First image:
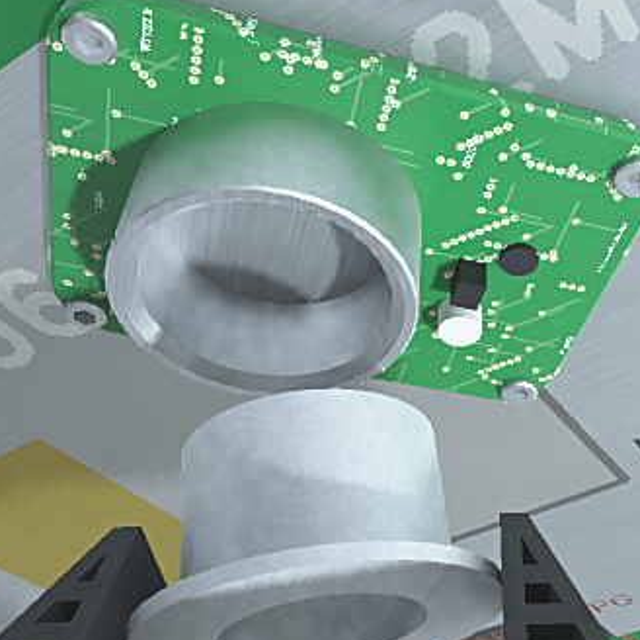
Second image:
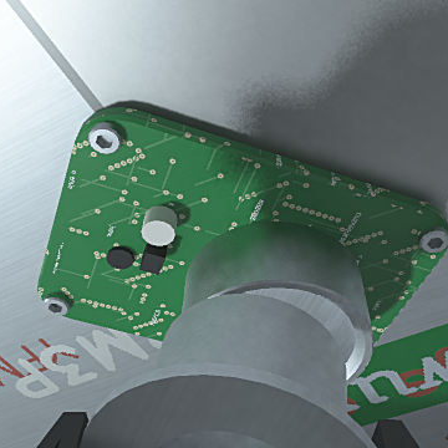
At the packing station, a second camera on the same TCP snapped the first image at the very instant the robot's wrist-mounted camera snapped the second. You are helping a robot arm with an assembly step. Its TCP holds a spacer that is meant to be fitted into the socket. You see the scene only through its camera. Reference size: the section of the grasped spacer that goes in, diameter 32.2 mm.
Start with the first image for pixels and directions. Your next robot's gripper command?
Tilt the spacer's tail end 10.3° left and 6.6° toward the camera, pivoting on its leading end. Shift the spacer 8.6 mm left and 11.1 mm toward the camera. Then slide it straight in.
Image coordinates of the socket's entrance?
[265, 306]
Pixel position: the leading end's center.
[311, 452]
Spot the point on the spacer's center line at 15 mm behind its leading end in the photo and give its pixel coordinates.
[319, 562]
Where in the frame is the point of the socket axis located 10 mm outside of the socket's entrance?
[254, 365]
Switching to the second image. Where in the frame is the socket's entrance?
[275, 350]
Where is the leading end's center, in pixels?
[252, 369]
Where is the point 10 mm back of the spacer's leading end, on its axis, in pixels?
[243, 416]
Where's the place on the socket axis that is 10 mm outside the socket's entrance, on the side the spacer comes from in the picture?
[277, 394]
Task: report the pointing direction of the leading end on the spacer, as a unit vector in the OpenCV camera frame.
[0.15, -0.41, 0.90]
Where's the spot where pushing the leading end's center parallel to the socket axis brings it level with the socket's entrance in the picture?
[252, 305]
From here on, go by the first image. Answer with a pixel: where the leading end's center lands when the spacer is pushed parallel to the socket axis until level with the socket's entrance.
[321, 368]
